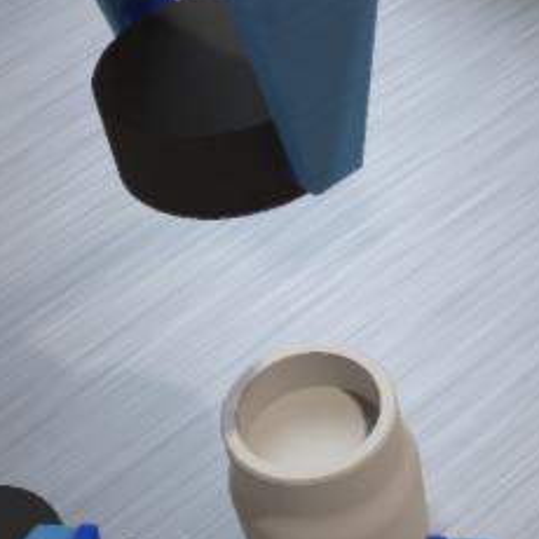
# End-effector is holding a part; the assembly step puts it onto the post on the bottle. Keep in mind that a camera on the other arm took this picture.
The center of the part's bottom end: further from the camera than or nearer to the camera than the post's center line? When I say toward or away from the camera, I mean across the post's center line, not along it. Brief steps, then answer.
Bottom at (239, 136), post at (307, 408)
Gap along the axis ≈ 82.3 mm
Pushed straight on, it lands at (305, 400)
Its miss has a component of 8.4 px further from the camera
Scale that way ≈ 3.21 px/mm
Offset = 8.4 / 3.21 = 2.6 mm
Answer: Further
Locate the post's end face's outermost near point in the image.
(325, 475)
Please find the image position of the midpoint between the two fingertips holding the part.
(234, 107)
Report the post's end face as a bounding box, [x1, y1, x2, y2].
[222, 343, 393, 479]
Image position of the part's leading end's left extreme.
(117, 167)
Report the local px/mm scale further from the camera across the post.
3.2
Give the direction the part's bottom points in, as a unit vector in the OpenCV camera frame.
[0.08, 0.65, 0.76]
